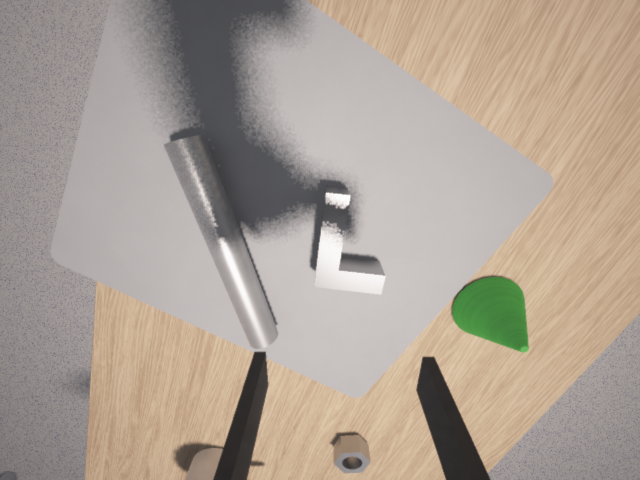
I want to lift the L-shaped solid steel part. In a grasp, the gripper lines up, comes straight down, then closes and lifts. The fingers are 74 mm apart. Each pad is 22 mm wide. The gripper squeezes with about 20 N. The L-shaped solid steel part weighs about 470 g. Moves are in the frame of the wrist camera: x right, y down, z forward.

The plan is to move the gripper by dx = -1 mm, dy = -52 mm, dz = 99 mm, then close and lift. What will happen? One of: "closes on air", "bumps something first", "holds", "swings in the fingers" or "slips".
holds
